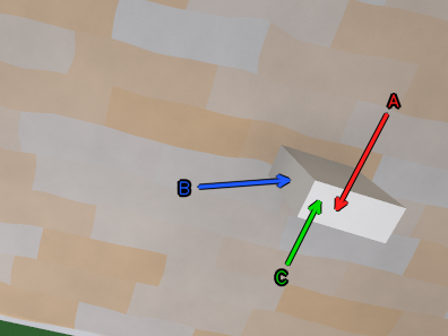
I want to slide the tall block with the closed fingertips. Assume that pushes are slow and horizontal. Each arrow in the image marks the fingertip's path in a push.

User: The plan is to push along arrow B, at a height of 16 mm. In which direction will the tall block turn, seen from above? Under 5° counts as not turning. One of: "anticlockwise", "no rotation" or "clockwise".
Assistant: no rotation
